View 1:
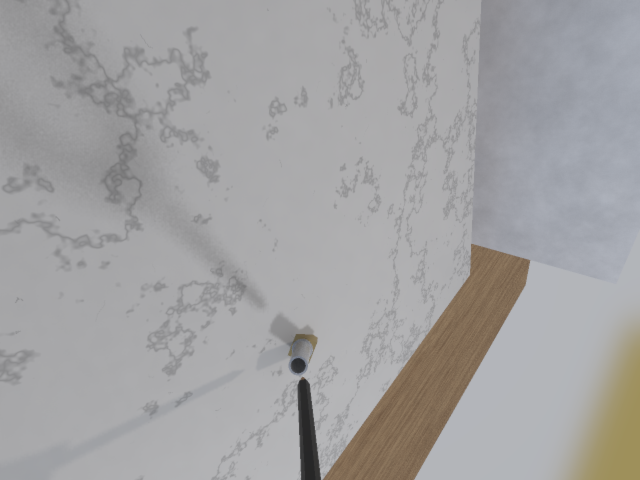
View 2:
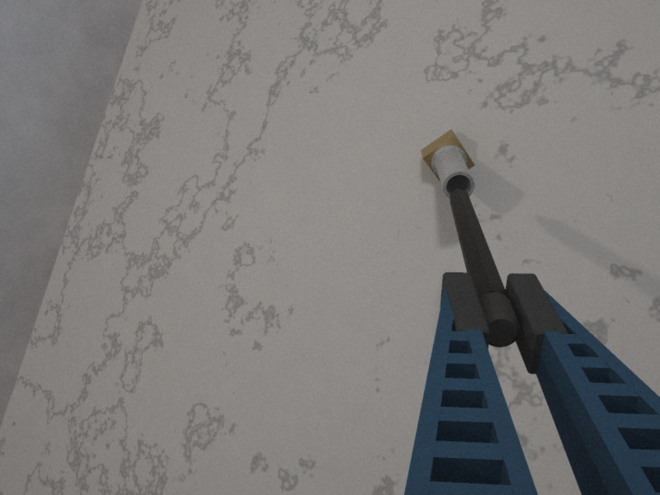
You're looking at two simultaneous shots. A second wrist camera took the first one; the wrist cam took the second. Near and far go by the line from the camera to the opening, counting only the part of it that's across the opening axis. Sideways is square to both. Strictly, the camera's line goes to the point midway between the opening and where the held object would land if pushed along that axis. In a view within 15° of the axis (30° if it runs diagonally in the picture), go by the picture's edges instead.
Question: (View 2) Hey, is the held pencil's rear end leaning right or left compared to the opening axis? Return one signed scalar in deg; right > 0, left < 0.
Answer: -1
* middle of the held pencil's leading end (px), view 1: (302, 376)
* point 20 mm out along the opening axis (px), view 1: (295, 375)

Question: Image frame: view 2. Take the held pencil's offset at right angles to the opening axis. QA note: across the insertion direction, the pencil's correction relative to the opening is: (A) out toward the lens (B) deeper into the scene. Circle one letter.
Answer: B

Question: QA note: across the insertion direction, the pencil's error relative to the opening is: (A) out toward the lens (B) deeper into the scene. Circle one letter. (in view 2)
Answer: A

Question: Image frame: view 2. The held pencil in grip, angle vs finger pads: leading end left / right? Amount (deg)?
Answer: right, 4°
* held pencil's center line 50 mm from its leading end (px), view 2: (466, 222)
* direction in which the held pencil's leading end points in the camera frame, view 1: [-0.09, -0.06, 0.99]

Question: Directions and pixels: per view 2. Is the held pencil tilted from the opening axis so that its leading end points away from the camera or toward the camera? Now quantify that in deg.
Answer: away, 8°
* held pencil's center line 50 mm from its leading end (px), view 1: (306, 416)
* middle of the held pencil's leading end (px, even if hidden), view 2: (456, 191)
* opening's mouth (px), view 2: (458, 186)
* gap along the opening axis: 17.7 mm
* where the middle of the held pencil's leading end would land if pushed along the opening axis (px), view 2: (451, 179)
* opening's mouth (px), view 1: (298, 365)
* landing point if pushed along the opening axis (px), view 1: (304, 367)
